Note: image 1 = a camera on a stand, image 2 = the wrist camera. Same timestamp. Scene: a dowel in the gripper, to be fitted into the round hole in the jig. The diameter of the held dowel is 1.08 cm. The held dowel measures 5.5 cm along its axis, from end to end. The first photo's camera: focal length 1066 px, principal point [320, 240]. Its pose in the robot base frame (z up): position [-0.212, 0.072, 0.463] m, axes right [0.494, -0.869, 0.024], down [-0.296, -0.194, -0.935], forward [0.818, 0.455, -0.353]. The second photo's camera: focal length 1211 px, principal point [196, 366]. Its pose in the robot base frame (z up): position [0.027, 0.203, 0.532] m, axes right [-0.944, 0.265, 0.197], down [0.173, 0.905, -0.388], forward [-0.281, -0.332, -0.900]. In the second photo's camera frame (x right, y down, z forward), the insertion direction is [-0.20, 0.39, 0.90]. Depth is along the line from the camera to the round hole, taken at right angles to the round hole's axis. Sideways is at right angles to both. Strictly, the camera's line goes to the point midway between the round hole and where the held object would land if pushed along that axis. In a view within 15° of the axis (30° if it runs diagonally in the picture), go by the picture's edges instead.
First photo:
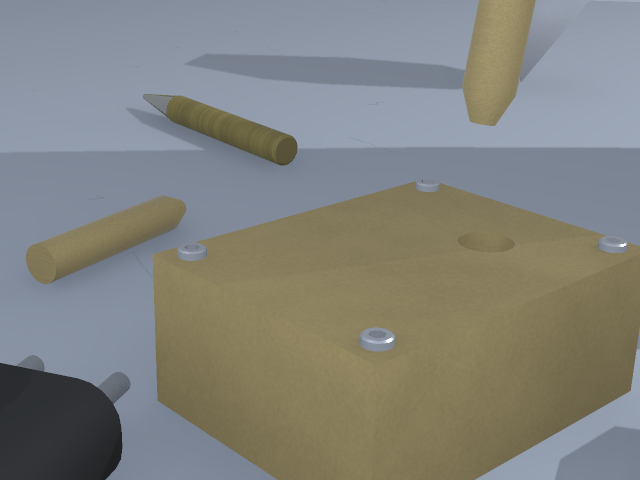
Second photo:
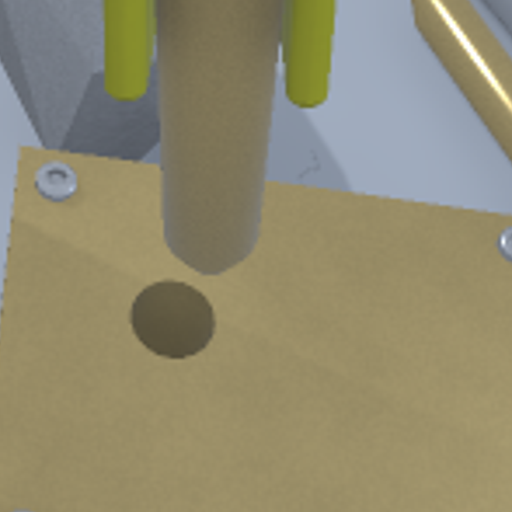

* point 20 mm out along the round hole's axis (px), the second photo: [202, 248]
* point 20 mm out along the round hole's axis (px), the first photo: [494, 147]
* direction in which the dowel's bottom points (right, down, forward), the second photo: [-0.01, 0.40, 0.91]
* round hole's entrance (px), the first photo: [486, 242]
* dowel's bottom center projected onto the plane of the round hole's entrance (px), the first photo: [473, 237]
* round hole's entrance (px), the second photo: [173, 319]
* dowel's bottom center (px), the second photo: [210, 256]
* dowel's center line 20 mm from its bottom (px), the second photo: [213, 159]
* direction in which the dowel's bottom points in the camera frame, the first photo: [-0.16, 0.96, 0.23]

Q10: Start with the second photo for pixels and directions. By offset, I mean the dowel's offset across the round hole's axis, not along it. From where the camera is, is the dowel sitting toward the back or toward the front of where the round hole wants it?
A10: front

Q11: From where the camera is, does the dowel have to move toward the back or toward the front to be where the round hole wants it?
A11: back
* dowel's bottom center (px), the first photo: [482, 123]
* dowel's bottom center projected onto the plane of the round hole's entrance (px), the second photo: [172, 341]

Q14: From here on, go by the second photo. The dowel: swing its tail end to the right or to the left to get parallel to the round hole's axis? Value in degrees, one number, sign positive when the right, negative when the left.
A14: 10

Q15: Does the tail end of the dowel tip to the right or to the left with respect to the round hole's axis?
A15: left
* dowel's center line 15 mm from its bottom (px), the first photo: [497, 47]
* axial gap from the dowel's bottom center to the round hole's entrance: 24.3 mm
